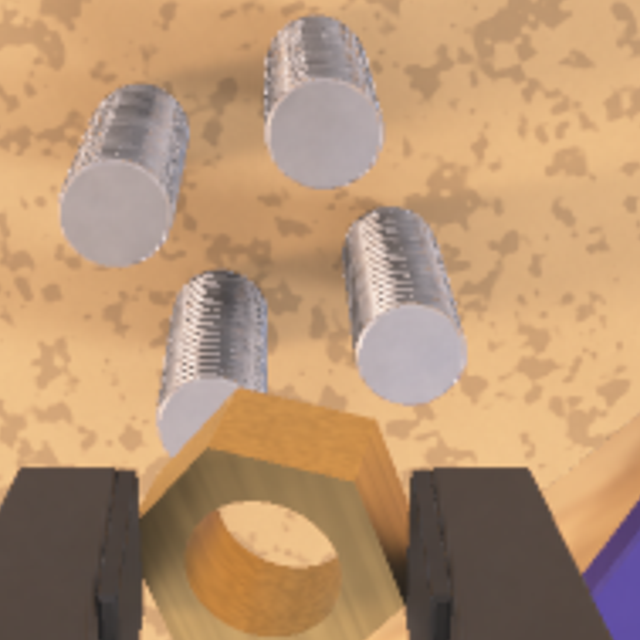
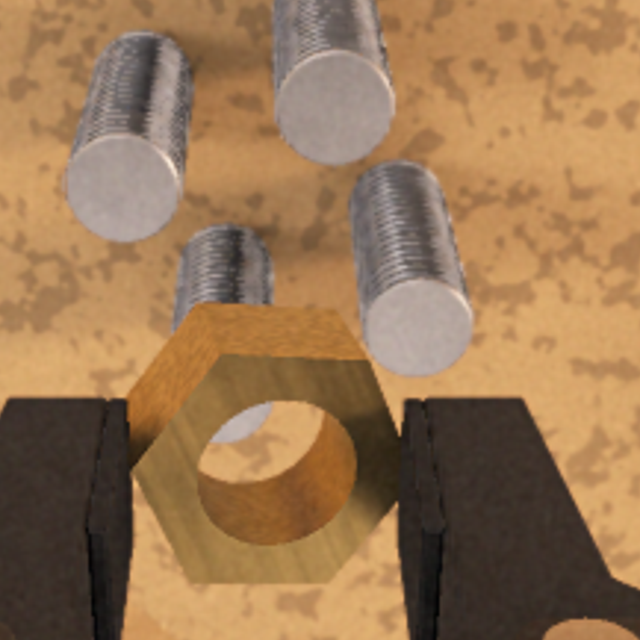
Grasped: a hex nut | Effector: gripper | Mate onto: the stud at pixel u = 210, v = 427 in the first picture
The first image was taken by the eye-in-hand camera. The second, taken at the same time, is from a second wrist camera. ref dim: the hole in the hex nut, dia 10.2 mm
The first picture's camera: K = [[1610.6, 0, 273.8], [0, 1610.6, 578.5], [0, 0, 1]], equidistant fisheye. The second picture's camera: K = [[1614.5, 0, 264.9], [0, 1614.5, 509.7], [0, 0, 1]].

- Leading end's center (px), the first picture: (289, 503)
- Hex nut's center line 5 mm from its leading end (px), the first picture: (274, 542)
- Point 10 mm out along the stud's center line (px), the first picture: (206, 479)
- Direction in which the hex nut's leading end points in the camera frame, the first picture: [0.21, -0.54, 0.81]
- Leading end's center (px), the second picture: (249, 415)
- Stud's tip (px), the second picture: (335, 110)
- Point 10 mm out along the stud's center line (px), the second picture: (339, 155)
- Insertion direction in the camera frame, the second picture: [0.00, -0.55, 0.84]
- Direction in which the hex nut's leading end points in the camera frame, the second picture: [-0.21, -0.49, 0.85]
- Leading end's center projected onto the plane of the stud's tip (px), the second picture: (252, 222)
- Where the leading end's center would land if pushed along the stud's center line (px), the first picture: (286, 325)
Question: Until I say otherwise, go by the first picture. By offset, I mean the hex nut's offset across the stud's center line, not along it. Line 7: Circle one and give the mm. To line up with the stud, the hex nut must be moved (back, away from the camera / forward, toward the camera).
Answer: Back, away from the camera, 9.9 mm
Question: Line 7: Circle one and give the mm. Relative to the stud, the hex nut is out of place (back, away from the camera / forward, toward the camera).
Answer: Forward, toward the camera, 9.9 mm
